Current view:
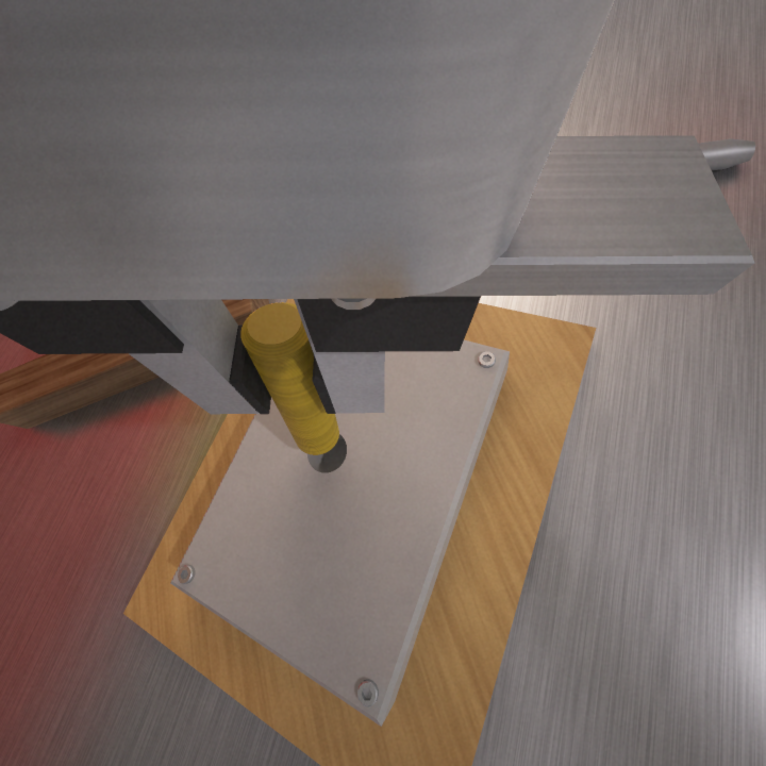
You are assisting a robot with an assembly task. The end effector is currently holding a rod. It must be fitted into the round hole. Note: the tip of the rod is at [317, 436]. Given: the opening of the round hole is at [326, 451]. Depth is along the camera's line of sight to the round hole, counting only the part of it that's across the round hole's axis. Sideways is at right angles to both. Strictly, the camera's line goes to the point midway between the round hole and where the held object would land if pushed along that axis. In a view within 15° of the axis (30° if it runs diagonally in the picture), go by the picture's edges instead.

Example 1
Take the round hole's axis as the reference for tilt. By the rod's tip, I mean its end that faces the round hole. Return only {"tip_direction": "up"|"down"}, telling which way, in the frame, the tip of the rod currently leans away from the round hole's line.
{"tip_direction": "down"}
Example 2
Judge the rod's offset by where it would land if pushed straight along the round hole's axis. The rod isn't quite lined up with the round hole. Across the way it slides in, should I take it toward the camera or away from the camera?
toward
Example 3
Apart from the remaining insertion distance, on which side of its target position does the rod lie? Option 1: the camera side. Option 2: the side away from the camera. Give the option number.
2
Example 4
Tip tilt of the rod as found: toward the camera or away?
As found, the tip is tilted 8° away from the camera.
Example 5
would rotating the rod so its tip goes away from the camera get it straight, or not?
no
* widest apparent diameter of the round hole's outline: 44 px
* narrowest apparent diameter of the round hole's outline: 38 px
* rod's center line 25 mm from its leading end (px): [302, 396]
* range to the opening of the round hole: 12.4 cm
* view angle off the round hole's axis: 25 deg
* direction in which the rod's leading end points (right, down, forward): [0.00, 0.51, 0.86]
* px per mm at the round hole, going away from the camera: 2.9
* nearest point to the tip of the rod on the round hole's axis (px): [317, 446]
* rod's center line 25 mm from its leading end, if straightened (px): [276, 413]
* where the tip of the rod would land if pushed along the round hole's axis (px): [327, 441]
